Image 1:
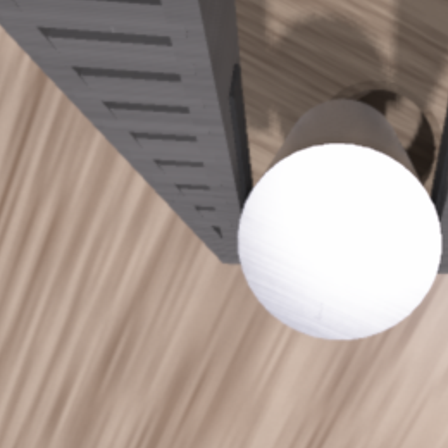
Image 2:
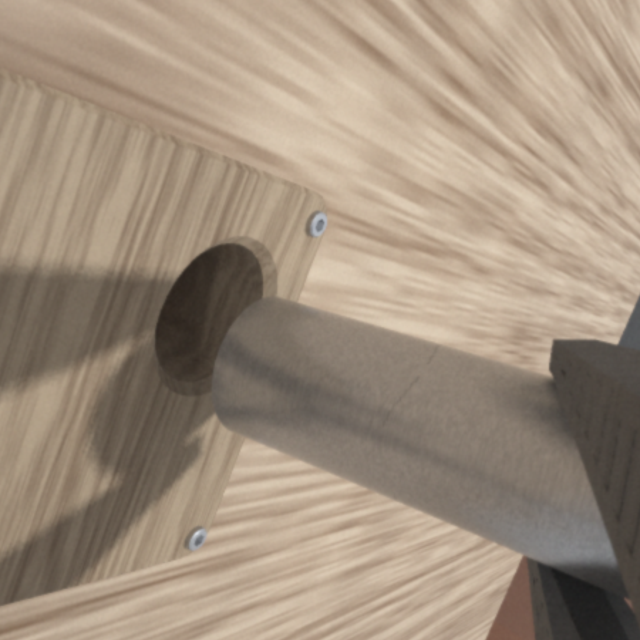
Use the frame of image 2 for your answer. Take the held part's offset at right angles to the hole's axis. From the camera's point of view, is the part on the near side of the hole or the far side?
The far side.
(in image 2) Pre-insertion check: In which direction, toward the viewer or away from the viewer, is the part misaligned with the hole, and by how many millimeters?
Away from the viewer, 4.7 mm
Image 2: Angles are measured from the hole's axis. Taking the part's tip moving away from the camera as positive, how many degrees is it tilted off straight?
3°
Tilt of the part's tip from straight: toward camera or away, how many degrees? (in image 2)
Away, 3°
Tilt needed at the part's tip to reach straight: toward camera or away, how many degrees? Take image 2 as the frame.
Toward, 3°
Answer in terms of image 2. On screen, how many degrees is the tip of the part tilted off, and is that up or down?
8°, down
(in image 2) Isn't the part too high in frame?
No
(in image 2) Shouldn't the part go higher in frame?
Yes
